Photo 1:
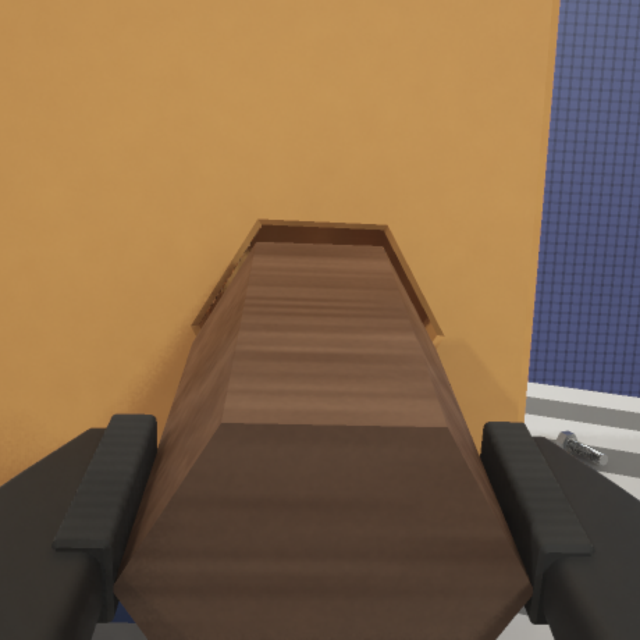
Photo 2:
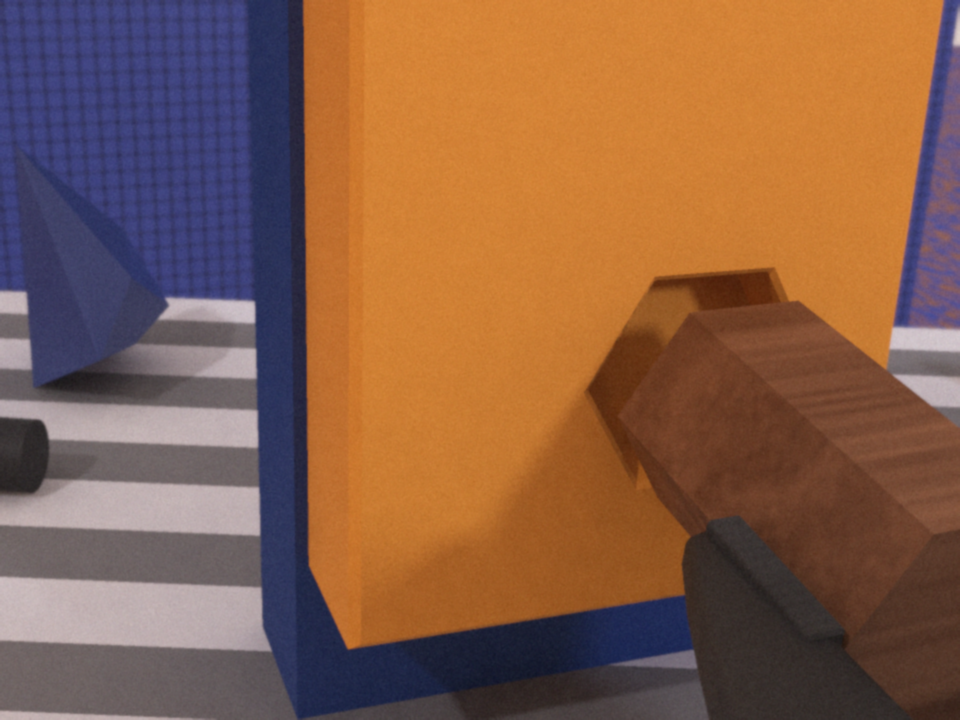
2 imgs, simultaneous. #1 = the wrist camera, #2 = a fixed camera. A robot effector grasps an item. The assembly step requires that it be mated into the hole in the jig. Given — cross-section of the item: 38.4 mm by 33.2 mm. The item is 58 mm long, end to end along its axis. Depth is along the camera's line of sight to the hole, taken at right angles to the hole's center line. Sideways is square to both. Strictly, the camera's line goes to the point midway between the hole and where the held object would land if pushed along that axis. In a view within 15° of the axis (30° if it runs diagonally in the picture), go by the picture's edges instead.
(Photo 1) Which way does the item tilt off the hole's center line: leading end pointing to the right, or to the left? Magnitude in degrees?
left, 2°
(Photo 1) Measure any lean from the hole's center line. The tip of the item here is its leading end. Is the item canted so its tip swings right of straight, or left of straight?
Left
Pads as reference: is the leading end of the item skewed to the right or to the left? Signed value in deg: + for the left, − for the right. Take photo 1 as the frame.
0
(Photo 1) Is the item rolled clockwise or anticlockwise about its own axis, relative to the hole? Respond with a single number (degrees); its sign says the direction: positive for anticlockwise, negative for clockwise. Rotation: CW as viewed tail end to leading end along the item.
0
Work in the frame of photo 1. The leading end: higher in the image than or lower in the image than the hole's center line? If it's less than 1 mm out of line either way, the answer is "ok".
ok
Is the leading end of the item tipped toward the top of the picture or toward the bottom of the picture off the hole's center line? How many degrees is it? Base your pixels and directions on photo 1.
up, 8°
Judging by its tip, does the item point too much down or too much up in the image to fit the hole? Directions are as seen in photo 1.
up
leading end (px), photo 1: x=315, y=345
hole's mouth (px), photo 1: x=318, y=331
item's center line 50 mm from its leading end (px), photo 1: x=324, y=539
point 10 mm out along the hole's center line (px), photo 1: x=316, y=347
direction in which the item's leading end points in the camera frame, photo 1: [-0.06, -0.29, 0.96]
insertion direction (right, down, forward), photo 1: [-0.02, -0.16, 0.99]
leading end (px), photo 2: x=726, y=401
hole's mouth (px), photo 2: x=704, y=380
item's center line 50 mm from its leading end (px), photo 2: x=926, y=594
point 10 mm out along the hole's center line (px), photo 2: x=734, y=404
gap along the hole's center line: 8 mm
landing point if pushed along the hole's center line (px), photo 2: x=702, y=382
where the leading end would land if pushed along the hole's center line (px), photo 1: x=316, y=333
